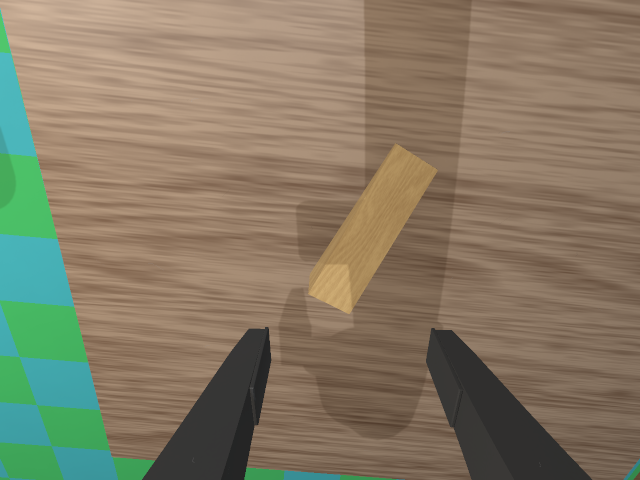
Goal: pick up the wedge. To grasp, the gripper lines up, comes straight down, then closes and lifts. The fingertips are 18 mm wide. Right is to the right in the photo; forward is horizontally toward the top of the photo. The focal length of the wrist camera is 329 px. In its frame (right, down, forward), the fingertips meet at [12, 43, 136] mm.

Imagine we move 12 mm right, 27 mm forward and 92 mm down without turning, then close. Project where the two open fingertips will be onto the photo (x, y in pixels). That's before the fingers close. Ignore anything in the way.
[309, 210] and [412, 210]

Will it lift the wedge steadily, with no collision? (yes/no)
no

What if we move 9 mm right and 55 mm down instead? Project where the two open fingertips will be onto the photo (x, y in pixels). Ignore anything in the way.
[300, 276] and [416, 277]

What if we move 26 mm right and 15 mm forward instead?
[334, 314] and [501, 316]

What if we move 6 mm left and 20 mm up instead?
[246, 381] and [428, 383]

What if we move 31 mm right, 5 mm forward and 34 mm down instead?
[341, 288] and [472, 288]

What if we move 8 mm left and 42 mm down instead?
[266, 288] and [389, 289]

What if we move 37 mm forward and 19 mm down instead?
[271, 244] and [427, 244]

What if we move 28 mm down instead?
[278, 304] and [412, 305]

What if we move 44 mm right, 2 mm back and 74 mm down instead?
[359, 263] and [464, 264]
